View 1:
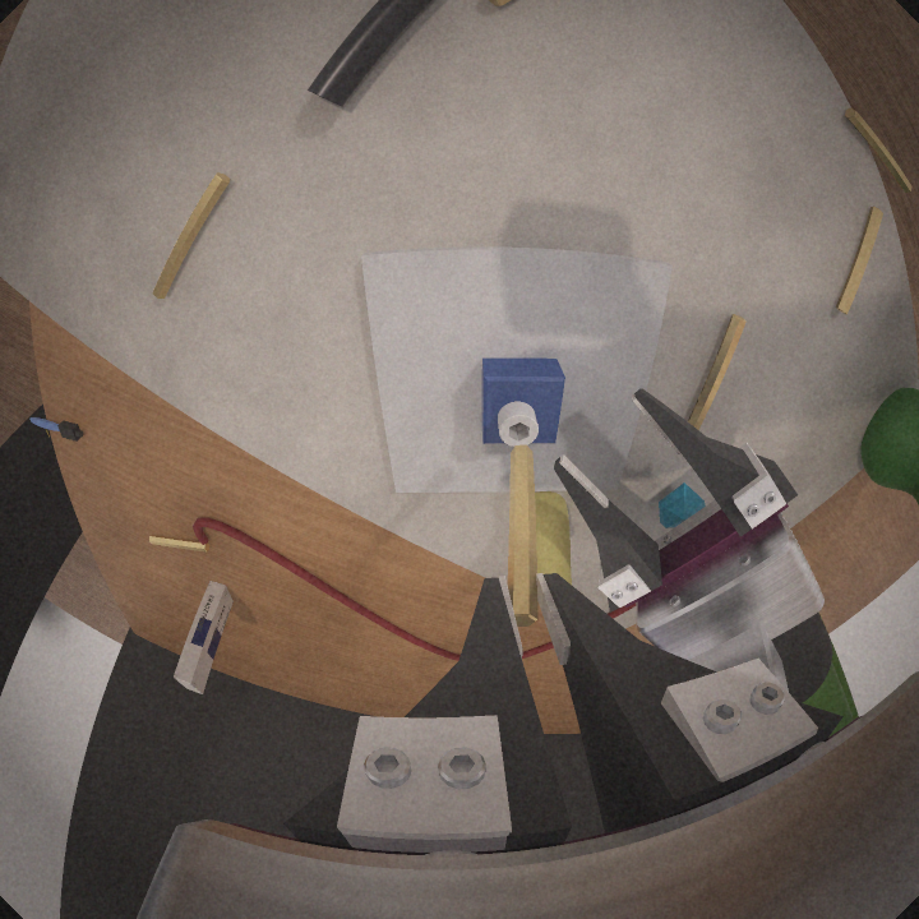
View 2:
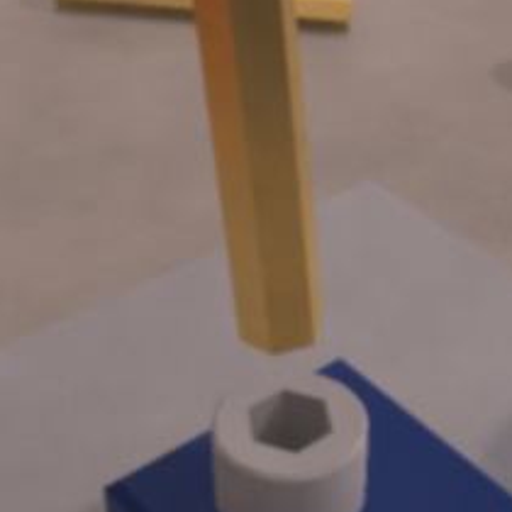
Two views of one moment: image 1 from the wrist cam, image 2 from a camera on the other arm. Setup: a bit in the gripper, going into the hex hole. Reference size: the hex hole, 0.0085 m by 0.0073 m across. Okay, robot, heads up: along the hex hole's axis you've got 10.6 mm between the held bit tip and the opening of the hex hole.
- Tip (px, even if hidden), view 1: [521, 451]
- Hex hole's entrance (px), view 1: [519, 431]
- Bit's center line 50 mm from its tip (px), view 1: [522, 580]
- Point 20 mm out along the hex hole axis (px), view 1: [525, 468]
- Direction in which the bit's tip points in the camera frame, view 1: [0.10, -0.66, 0.74]
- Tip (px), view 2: [282, 332]
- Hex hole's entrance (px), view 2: [289, 420]
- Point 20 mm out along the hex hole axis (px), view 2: [288, 244]
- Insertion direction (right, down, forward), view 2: [-0.01, 0.81, 0.58]
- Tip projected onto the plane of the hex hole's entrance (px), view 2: [283, 421]
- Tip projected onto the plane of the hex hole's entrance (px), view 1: [518, 433]
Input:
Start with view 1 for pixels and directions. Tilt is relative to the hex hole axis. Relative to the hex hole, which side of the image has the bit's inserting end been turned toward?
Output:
Right
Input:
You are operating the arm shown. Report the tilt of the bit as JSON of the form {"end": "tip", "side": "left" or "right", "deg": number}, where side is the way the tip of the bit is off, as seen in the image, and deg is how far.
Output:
{"end": "tip", "side": "right", "deg": 6}
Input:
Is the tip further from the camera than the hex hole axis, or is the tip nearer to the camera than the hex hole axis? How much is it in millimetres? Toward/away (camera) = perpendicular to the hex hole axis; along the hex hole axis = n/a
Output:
Further, 0.5 mm
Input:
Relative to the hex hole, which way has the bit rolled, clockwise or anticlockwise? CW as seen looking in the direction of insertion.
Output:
Clockwise
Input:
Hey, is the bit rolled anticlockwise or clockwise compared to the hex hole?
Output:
Clockwise
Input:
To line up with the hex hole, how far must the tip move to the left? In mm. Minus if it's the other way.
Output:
-0.4
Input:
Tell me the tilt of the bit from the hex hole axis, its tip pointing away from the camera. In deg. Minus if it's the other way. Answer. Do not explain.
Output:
-1
